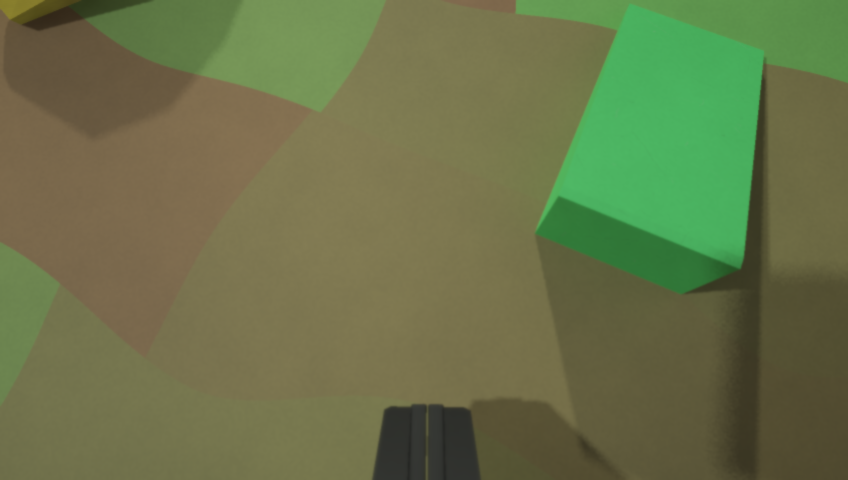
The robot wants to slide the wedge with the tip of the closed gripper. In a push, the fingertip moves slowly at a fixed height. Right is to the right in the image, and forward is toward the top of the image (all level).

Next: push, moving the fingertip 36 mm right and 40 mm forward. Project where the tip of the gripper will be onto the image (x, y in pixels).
[627, 189]

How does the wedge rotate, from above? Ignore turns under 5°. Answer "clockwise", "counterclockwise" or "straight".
straight
